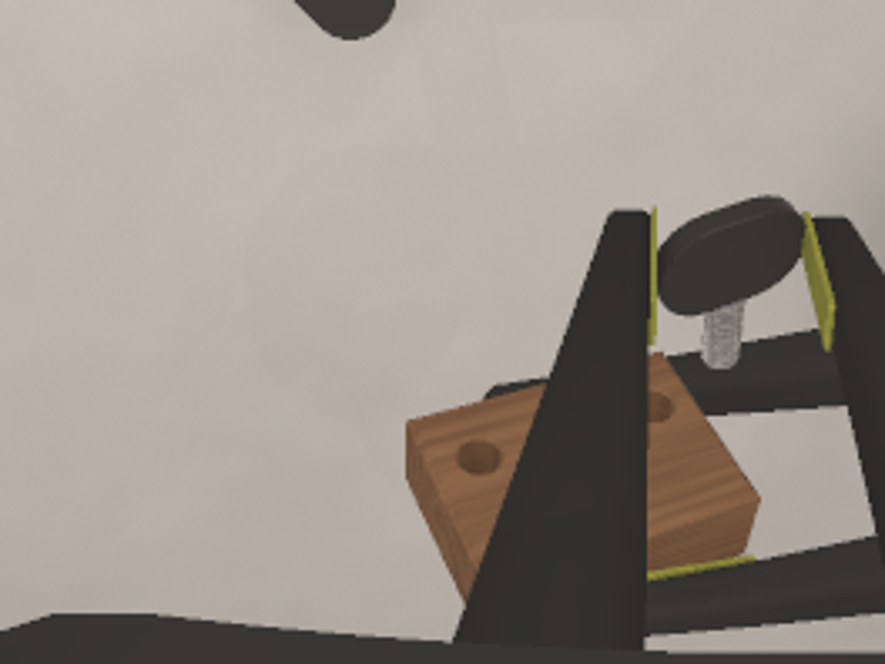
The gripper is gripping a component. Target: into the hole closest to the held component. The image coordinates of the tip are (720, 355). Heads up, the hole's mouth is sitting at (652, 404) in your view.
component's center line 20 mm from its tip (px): (729, 264)
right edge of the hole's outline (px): (673, 409)
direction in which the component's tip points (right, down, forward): [-0.05, 0.76, 0.65]
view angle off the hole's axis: 42°
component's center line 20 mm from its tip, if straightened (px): (742, 261)
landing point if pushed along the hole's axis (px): (709, 400)
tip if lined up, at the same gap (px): (660, 359)
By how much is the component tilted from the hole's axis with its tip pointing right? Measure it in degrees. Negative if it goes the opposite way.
5
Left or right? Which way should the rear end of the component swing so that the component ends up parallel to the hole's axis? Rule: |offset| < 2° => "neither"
right
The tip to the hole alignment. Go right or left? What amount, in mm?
9 mm left
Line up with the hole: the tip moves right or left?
left
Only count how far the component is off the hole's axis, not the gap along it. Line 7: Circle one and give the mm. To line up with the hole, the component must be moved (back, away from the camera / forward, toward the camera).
Forward, toward the camera, 3 mm
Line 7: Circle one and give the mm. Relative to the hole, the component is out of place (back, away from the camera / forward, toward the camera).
Back, away from the camera, 3 mm
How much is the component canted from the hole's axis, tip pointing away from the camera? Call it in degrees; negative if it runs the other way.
4
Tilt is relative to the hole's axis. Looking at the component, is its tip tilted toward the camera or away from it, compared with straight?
away
